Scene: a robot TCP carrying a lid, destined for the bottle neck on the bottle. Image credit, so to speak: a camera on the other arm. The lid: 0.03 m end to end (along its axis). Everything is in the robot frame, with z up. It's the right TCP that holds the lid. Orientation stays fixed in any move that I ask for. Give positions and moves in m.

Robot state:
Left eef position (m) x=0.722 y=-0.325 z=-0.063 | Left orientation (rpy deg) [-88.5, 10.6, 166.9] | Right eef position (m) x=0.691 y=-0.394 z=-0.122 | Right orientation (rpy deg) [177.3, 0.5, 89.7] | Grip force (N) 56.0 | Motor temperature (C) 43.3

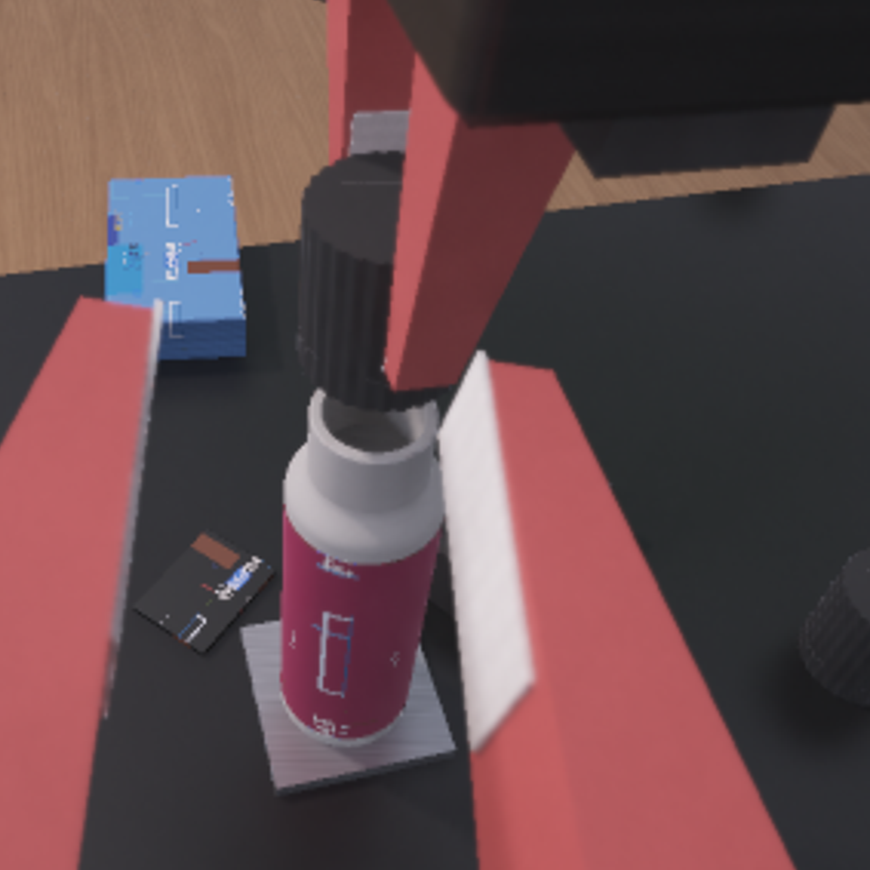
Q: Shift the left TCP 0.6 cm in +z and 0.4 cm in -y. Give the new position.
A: x=0.722 y=-0.329 z=-0.057

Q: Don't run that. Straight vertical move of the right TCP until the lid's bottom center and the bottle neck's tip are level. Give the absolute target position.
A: x=0.691 y=-0.394 z=-0.137
